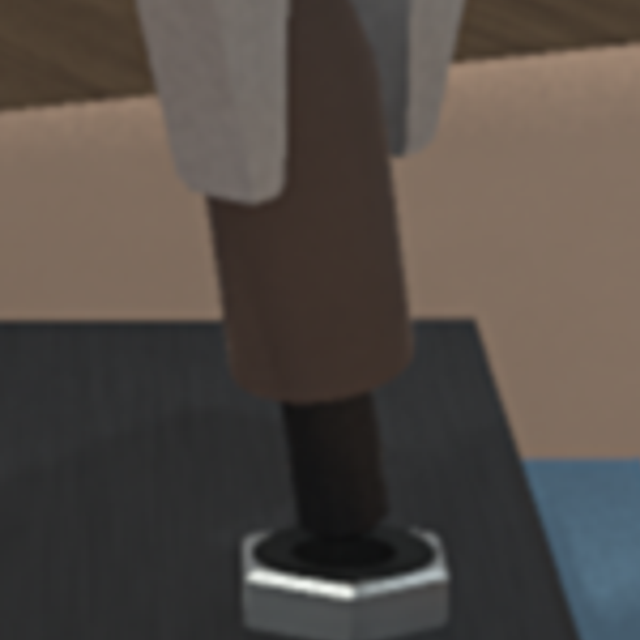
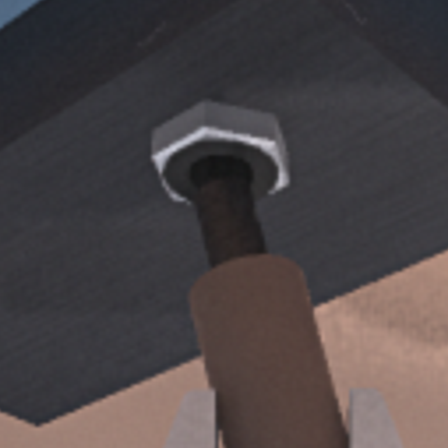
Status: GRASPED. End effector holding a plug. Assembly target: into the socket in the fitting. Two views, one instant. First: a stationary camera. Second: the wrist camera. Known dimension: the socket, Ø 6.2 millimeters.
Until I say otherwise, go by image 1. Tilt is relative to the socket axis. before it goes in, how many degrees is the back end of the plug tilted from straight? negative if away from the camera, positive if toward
+11°
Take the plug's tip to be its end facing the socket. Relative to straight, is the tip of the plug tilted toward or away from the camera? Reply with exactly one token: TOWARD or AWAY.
AWAY
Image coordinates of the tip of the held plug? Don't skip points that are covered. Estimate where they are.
[344, 525]
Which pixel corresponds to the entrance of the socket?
[344, 552]
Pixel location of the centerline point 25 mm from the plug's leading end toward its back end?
[292, 136]
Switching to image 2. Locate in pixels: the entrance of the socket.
[221, 174]
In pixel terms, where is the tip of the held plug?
[220, 188]
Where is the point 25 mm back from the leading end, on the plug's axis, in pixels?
[281, 424]
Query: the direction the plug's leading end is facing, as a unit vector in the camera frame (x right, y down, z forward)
[-0.22, -0.90, 0.38]
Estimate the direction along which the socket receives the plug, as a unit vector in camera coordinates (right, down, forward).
[0.00, -0.93, 0.38]
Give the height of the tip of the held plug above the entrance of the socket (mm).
1.6 mm
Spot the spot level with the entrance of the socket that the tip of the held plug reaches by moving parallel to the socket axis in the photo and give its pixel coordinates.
[221, 174]
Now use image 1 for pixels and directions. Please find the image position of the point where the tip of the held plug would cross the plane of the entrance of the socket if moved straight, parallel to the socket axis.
[344, 552]
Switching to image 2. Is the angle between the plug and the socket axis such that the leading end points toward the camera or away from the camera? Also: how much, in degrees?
Away, 1 degree
